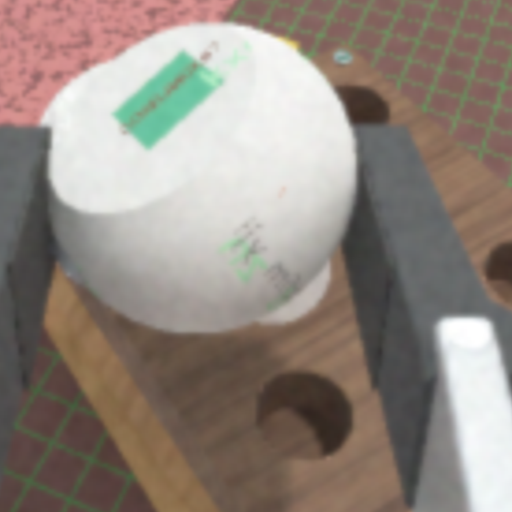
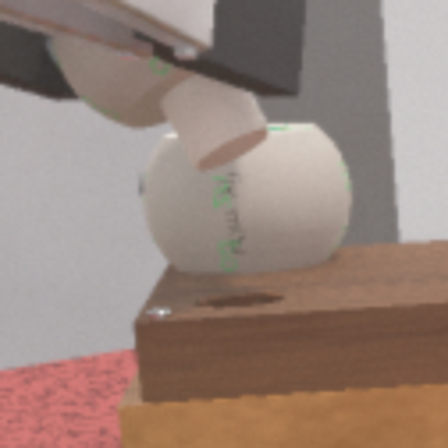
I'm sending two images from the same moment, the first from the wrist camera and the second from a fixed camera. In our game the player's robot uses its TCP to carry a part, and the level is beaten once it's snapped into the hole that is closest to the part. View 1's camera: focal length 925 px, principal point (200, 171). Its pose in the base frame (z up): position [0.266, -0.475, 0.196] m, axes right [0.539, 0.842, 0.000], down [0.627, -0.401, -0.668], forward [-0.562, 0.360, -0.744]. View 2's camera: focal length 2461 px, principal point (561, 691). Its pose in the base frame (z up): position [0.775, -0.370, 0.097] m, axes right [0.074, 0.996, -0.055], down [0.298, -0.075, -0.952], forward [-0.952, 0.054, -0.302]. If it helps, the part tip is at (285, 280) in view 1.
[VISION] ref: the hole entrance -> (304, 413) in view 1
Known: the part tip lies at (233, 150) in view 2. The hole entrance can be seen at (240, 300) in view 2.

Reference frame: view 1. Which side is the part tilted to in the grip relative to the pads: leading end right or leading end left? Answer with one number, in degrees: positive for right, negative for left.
29
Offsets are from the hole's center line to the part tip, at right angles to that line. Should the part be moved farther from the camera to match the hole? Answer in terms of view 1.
No
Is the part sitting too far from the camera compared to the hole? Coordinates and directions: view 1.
Yes
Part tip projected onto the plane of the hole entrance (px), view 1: (274, 369)
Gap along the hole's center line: 33.4 mm
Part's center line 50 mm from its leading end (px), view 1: (150, 115)
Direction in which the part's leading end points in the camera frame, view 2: [0.47, 0.88, 0.02]
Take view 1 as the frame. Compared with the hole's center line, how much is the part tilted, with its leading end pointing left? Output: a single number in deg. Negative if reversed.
-29
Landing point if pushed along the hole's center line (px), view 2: (246, 292)
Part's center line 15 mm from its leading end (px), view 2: (202, 93)
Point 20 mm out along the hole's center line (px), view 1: (312, 364)
